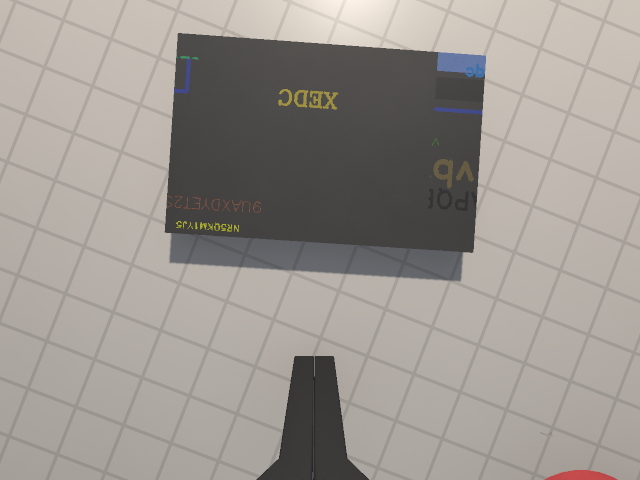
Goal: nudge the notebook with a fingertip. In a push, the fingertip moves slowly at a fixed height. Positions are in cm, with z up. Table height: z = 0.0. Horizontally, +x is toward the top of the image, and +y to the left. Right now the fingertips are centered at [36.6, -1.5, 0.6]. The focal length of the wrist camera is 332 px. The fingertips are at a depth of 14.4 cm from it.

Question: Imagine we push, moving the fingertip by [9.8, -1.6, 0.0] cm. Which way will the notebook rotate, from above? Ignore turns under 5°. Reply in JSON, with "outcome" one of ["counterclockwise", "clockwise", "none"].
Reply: {"outcome": "counterclockwise"}

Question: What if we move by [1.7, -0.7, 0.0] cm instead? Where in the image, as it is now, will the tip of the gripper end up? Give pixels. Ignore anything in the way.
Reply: [330, 337]

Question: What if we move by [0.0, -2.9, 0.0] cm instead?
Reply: [380, 377]

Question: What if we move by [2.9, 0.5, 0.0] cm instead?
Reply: [302, 310]
